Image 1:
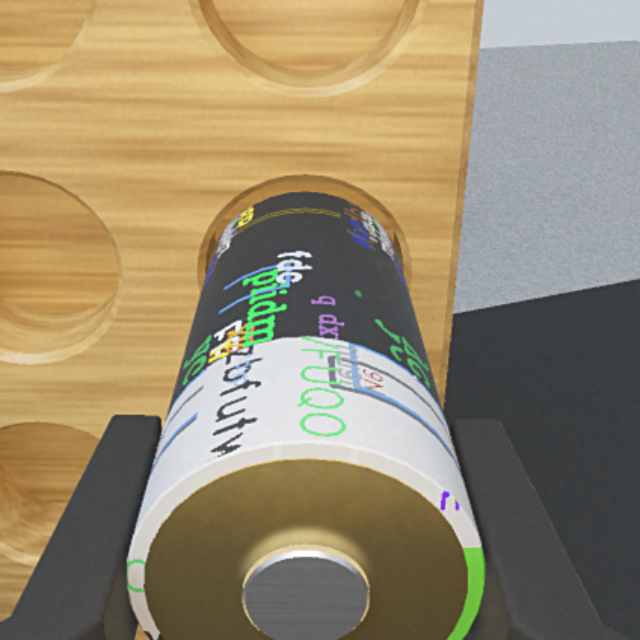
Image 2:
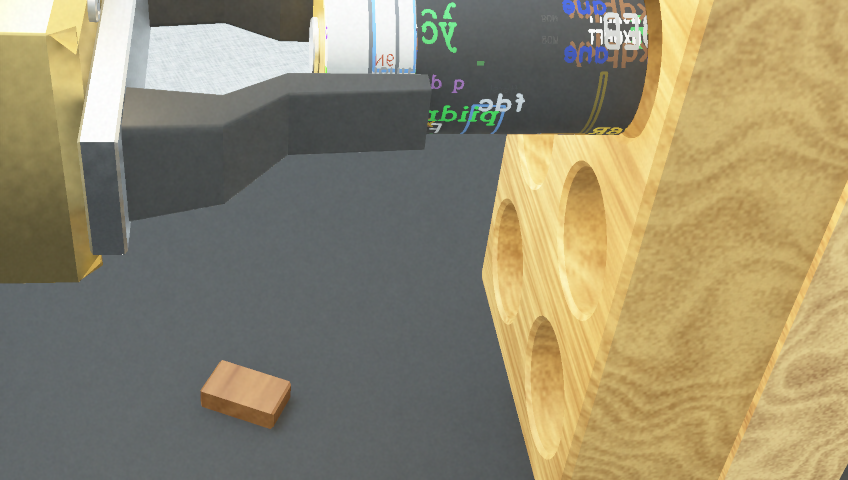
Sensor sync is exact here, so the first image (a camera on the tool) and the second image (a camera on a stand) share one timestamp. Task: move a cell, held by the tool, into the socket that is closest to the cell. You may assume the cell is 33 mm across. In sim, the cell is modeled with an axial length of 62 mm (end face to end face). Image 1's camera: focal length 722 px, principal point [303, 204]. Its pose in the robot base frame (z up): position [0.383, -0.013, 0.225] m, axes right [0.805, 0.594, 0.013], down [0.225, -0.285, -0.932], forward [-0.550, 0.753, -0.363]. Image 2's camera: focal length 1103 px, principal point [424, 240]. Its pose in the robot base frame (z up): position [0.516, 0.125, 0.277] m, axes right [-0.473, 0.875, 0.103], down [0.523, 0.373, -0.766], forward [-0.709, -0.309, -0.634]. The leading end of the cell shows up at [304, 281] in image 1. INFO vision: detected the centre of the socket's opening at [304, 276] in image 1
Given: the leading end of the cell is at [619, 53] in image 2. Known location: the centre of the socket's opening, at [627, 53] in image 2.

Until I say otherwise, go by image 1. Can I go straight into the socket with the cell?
Yes. It's lined up and straight, so push it straight in.
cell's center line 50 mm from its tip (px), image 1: [305, 500]
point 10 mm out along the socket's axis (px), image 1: [304, 304]
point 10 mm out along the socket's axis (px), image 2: [580, 51]
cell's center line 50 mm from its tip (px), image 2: [374, 48]
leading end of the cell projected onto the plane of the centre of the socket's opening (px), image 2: [627, 53]
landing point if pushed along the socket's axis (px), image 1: [304, 277]
